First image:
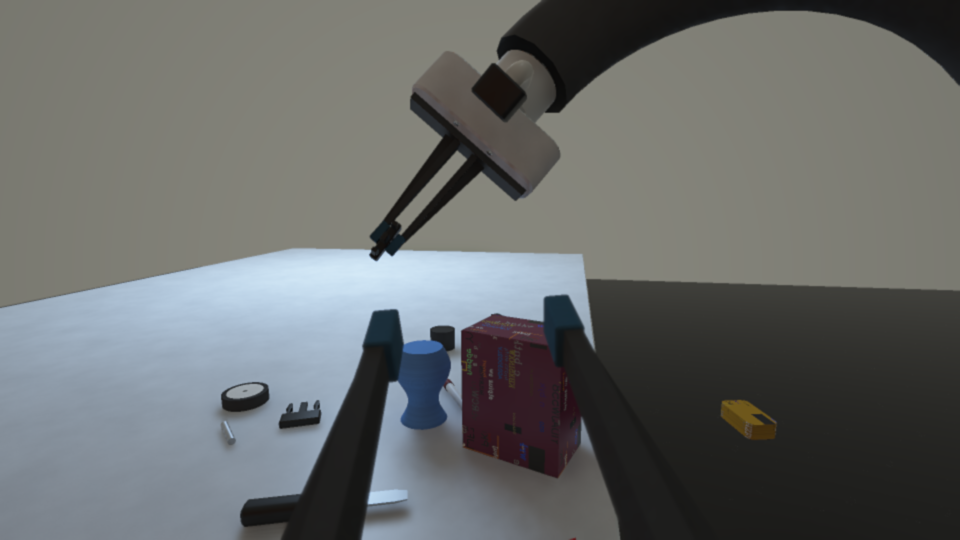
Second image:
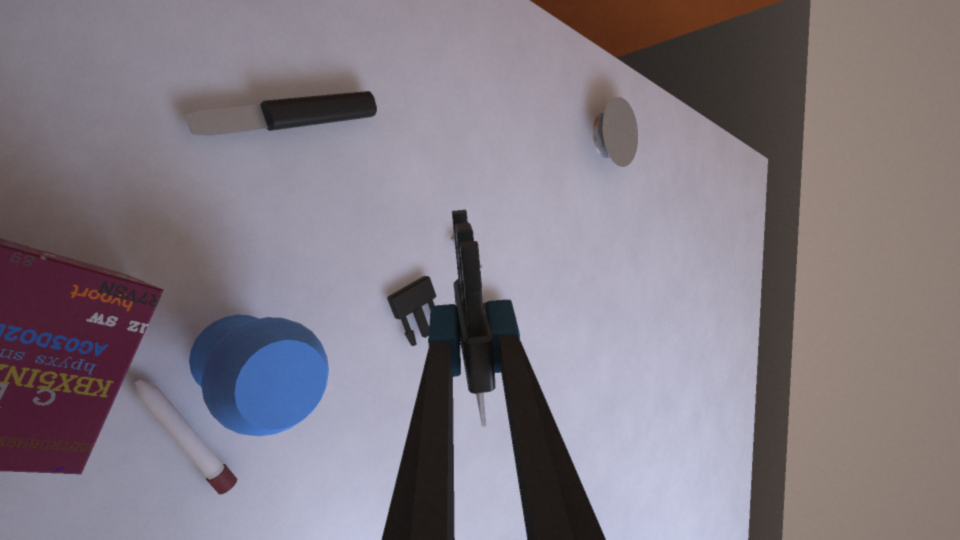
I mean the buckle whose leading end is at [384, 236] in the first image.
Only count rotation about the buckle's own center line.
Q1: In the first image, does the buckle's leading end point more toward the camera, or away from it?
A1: toward

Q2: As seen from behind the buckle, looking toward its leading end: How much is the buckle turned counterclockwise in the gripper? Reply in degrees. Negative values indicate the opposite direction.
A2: -4
